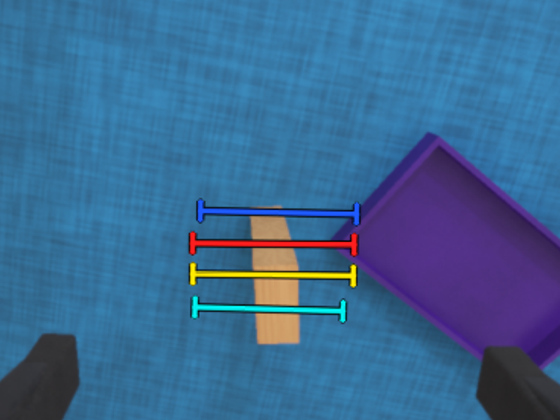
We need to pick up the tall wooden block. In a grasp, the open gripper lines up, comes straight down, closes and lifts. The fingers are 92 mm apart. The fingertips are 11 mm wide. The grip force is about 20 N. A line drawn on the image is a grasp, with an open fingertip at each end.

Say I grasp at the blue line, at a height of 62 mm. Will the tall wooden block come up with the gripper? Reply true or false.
false
